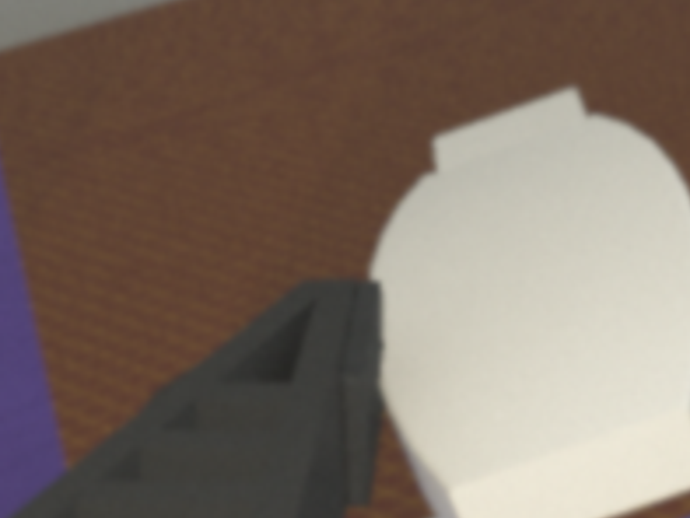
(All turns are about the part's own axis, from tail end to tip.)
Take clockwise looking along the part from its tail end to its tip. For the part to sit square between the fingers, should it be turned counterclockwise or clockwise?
clockwise
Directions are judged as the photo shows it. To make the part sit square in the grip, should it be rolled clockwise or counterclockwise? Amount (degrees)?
clockwise, 19.4 degrees
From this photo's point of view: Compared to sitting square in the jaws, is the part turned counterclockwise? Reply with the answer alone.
yes
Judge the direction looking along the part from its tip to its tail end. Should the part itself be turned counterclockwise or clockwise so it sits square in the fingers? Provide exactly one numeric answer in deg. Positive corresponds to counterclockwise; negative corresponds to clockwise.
+19.4
